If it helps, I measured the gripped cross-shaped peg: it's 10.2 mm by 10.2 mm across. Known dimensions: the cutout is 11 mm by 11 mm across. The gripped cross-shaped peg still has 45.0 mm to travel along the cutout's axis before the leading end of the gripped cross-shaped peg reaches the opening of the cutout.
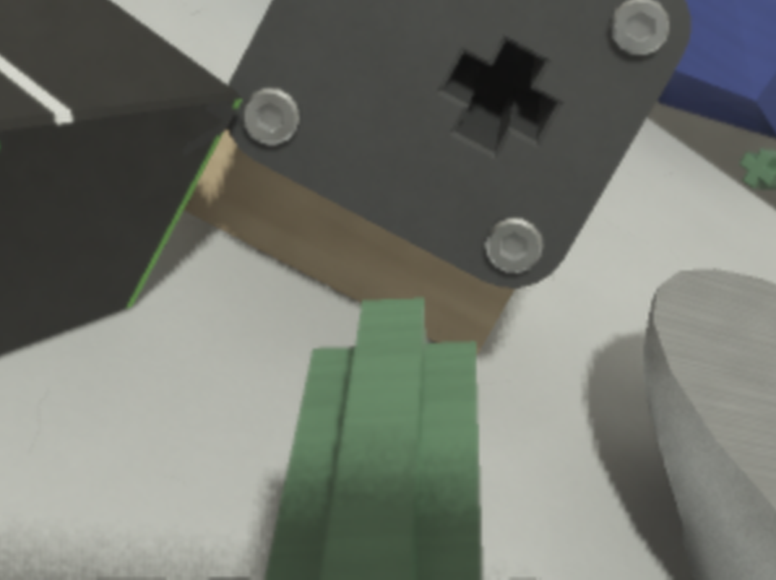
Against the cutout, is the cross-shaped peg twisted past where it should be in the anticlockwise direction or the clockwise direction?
anticlockwise
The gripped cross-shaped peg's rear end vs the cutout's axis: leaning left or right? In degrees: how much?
6° right
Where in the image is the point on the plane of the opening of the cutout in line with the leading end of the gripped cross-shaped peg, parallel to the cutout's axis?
(458, 151)
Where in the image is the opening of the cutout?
(499, 97)
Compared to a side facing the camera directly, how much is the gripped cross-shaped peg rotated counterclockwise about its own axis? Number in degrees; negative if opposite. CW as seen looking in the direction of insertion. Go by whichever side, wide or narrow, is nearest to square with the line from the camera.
6
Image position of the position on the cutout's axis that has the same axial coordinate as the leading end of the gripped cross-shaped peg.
(462, 283)
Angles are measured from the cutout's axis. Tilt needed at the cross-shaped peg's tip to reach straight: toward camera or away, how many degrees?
Away, 4°
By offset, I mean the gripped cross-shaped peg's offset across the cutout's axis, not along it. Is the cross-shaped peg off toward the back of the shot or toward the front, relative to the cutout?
Toward the back
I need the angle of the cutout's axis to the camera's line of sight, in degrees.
15
